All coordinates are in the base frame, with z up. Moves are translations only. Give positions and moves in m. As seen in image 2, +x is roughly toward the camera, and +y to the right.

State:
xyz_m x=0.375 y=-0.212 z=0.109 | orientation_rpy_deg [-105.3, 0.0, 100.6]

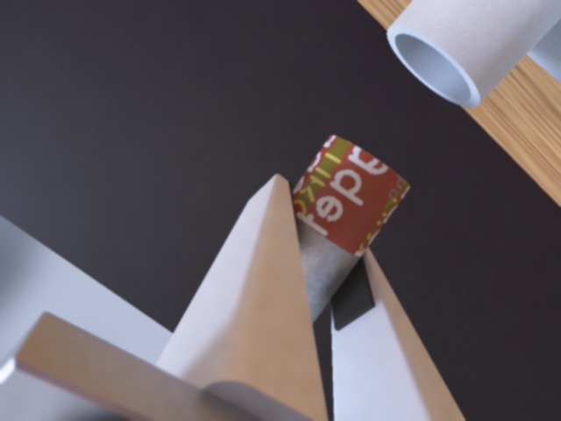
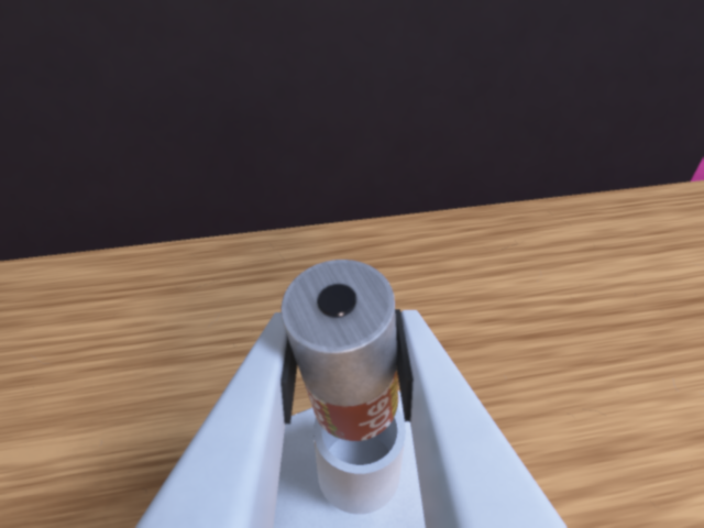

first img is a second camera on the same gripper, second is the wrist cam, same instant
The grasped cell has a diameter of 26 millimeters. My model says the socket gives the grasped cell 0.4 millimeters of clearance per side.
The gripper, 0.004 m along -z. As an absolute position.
x=0.375 y=-0.212 z=0.105

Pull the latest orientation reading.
[-105.3, 0.0, 100.6]
